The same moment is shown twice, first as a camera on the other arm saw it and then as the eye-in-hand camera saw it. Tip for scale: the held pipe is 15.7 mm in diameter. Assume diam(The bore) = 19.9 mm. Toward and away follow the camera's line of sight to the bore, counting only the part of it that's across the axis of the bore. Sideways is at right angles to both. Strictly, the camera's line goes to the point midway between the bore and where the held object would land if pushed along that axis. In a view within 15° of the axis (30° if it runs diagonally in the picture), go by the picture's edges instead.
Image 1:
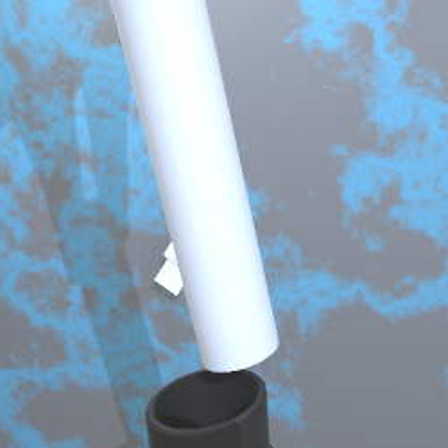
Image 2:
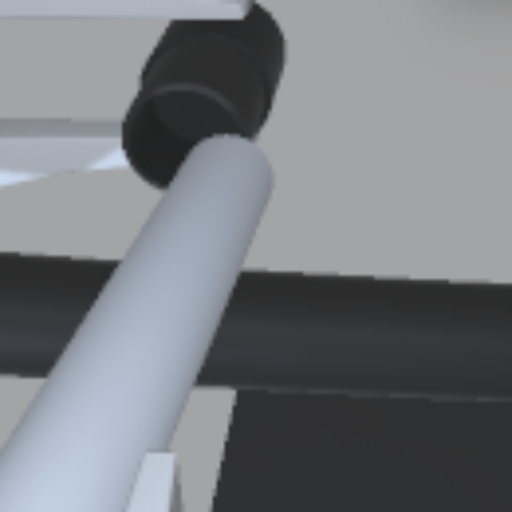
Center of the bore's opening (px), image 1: (208, 396)
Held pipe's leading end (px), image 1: (241, 351)
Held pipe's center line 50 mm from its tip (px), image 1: (186, 114)
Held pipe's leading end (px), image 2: (227, 178)
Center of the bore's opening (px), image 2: (184, 141)
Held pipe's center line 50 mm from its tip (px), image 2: (143, 342)
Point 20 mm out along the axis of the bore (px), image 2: (155, 206)
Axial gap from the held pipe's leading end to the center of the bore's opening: 5.3 mm
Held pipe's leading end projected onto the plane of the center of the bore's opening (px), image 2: (233, 162)
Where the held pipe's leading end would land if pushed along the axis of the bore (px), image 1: (243, 373)

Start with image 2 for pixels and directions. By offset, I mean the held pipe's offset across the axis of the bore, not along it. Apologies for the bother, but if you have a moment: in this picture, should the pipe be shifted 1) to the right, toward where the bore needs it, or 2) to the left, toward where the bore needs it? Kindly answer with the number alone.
2

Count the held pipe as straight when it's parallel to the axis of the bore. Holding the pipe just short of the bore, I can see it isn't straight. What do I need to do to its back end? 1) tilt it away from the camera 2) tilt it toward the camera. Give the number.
1

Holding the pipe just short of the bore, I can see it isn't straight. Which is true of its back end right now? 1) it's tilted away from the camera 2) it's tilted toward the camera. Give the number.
2

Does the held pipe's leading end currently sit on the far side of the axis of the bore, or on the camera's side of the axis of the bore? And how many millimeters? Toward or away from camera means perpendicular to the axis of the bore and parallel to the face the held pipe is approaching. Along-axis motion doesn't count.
Far side, 0.6 mm

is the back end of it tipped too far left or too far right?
left

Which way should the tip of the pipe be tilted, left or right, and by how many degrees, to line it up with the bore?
Left, 4 degrees

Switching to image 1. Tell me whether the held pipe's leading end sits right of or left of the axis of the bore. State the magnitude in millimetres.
Right, 7.1 mm

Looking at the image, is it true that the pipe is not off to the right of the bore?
No
